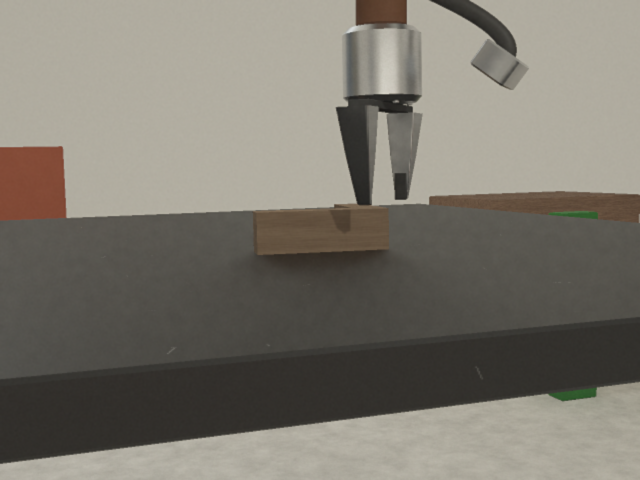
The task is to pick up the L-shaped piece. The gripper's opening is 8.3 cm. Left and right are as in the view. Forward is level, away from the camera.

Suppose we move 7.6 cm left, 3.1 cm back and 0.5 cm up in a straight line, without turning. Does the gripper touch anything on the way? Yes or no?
No
